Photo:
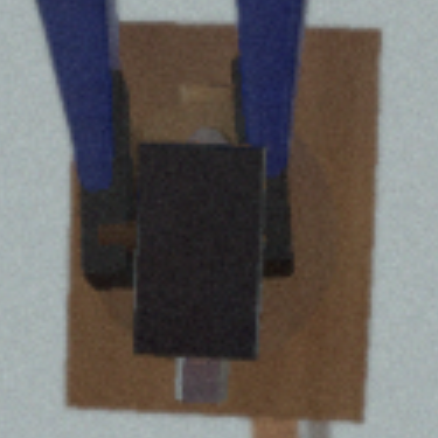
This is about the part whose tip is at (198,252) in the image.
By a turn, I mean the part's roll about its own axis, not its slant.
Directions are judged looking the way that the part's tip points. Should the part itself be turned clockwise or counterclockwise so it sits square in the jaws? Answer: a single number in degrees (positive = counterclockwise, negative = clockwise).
-6.5
